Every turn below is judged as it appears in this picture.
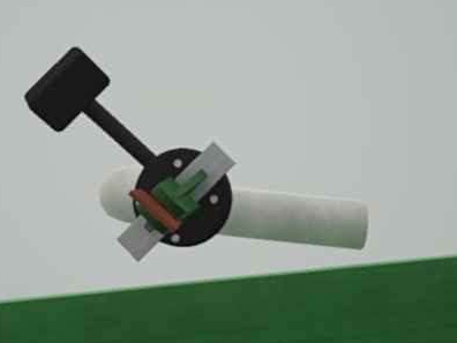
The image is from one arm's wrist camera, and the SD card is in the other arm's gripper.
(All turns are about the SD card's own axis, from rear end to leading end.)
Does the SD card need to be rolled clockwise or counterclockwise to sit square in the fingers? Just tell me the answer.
clockwise
